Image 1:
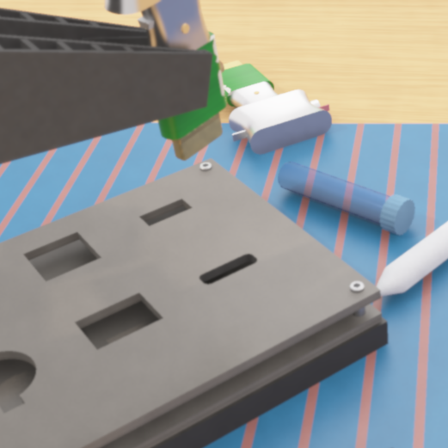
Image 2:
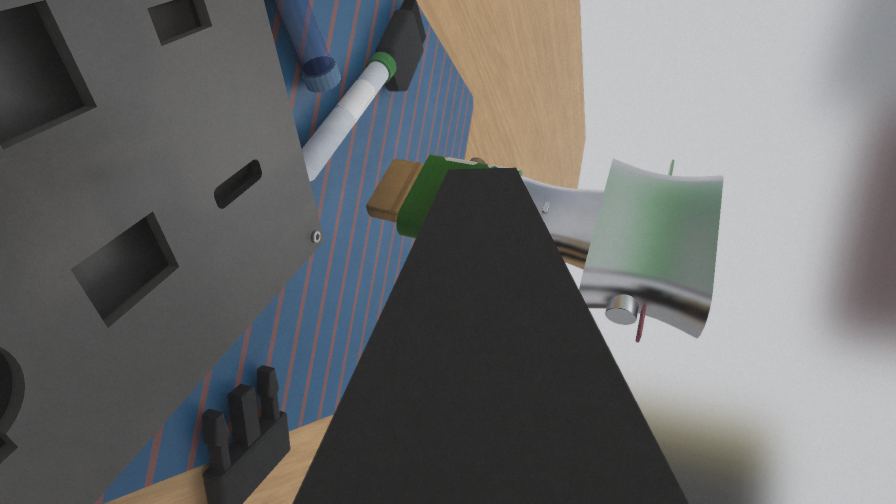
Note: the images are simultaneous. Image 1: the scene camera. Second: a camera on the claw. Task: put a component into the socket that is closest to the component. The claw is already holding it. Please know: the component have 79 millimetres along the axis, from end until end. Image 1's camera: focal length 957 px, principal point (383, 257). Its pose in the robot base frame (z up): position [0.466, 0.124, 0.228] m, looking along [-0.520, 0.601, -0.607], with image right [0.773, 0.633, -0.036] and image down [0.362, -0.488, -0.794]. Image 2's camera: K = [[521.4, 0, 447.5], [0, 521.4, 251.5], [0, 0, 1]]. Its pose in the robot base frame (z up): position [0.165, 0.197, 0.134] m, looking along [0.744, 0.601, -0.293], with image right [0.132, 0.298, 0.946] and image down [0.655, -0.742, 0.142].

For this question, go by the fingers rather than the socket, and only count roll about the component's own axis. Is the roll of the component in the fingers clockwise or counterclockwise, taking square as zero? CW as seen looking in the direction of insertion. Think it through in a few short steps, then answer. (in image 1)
Across its tip, its midline runs from (180, 159) to (218, 132)
Square in the fingers, that would run from (175, 156) to (223, 135)
So it's rolled about 16° counterclockwise
Answer: counterclockwise

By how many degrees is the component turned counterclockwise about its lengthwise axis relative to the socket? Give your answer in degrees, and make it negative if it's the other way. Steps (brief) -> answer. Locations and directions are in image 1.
Across its tip, its midline runs from (180, 159) to (218, 132)
Matched to the socket, that would run from (175, 156) to (223, 135)
So it's rolled about 16° counterclockwise
Answer: 16

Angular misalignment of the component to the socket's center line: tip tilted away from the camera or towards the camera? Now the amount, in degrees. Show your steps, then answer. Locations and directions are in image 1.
If it were straight, the component would be seen about 60° from end-on
It's seen about 56° from end-on
Its tail end leans 60 - 56 = 4° towards the camera, so its tip points away from the camera
Answer: away, 4 deg

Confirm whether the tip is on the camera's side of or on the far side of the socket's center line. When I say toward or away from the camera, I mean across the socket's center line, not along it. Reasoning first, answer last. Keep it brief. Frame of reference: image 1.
Image 1: tip at (199, 145), socket at (228, 268)
Image 2: tip at (381, 186), socket at (239, 183)
Let g be the gap along the axis, d the offset away from image 1's camera, and s the offset to the right in image 1
s ≈ -2.3 mm
In image 1 it looks 39.7 mm out along the axis: 0.8 g + 0.6 d = 39.7
In image 2 it looks -3.7 mm across the axis (down is positive): -0.99 d - 0.15 s = -3.7
Solving: g = 46.6 mm, d = 4.1 mm
Answer: far side

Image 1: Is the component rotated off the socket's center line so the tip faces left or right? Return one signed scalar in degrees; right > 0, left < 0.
1

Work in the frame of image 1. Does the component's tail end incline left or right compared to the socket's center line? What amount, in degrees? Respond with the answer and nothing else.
left, 1 deg

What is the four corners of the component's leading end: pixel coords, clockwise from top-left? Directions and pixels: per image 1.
(175, 157), (214, 130), (223, 134), (184, 161)

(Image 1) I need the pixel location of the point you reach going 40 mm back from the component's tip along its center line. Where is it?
(176, 30)

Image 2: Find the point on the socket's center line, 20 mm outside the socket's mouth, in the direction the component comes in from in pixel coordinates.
(298, 190)

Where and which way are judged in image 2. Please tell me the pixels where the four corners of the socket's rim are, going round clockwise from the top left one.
(211, 191), (257, 156), (263, 176), (219, 211)

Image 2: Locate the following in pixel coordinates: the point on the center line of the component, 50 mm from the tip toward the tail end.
(575, 224)

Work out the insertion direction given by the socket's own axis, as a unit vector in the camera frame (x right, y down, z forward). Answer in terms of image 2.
[-0.95, -0.14, 0.29]

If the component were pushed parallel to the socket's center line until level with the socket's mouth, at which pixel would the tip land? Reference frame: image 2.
(233, 169)

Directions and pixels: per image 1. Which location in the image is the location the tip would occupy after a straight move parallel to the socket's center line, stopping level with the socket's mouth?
(220, 262)
